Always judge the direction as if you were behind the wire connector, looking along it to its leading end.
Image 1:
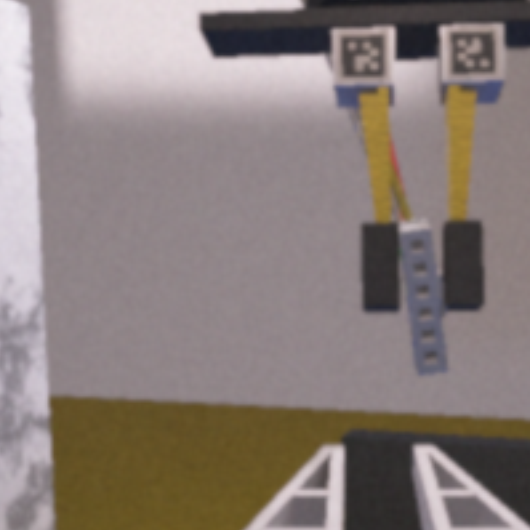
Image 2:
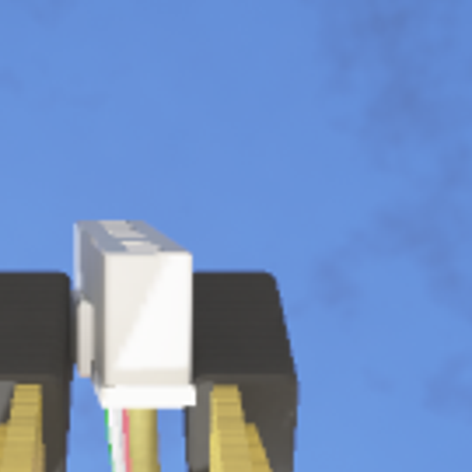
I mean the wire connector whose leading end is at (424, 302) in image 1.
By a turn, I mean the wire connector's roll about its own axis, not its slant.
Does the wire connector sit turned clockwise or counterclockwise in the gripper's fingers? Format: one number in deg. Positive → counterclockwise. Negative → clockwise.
-6
